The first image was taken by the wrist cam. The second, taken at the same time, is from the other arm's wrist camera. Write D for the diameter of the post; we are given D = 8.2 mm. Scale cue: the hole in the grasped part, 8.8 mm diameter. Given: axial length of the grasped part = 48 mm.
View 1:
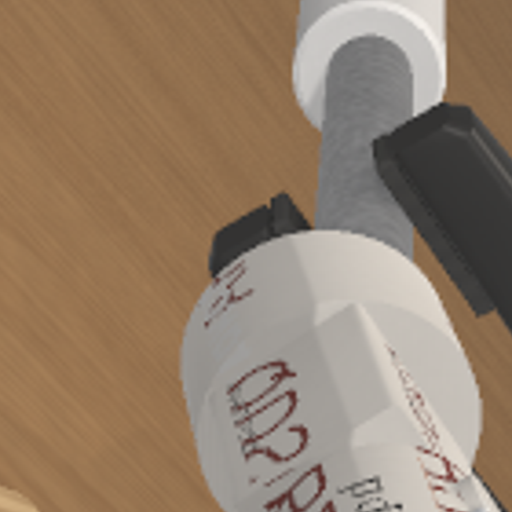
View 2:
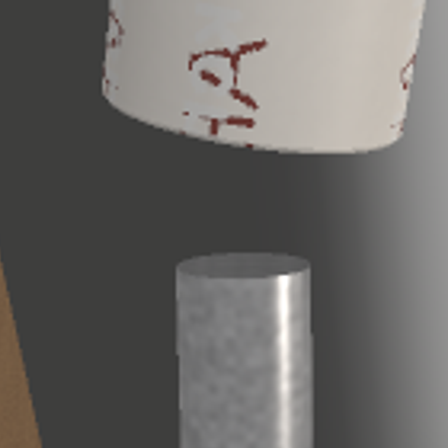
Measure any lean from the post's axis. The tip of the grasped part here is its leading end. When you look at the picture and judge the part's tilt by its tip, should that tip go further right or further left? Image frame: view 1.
The tip should go further right.
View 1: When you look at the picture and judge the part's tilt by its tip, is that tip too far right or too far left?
The tip is too far left.
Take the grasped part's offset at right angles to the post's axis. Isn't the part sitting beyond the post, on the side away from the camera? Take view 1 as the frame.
No
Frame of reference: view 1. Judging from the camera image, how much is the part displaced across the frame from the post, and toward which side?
3 mm toward the left
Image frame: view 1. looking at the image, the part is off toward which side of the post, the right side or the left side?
the left side
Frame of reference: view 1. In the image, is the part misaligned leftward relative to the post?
Yes
